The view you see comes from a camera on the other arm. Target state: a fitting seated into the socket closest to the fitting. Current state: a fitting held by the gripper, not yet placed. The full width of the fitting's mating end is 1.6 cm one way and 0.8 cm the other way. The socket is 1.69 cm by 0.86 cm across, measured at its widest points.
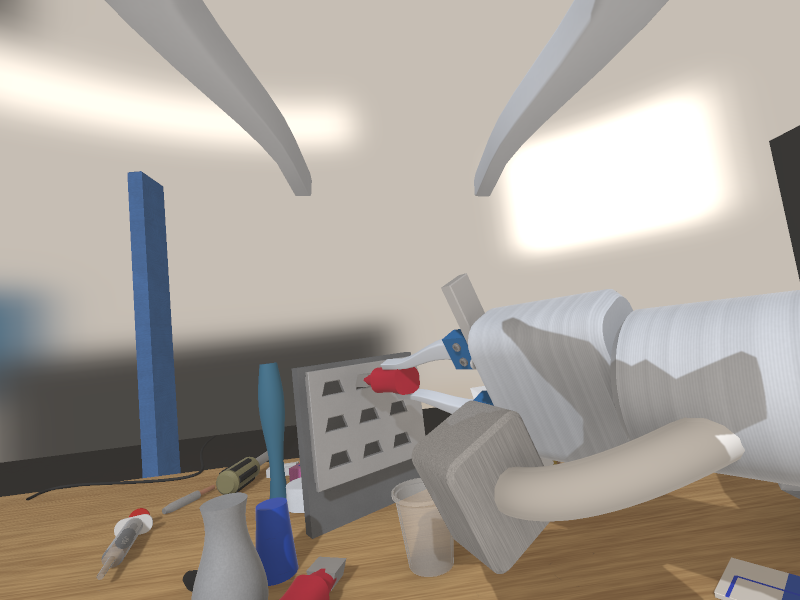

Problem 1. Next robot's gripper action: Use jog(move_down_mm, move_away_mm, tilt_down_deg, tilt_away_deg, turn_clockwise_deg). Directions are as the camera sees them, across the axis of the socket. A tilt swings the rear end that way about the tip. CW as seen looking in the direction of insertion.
jog(1.5, 5.0, 0, 0, -2)
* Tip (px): (364, 379)
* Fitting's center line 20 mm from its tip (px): (380, 379)
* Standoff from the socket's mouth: 5.6 mm
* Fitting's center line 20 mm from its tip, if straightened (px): (380, 379)
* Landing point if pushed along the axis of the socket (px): (360, 379)
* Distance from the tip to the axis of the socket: 5.2 mm
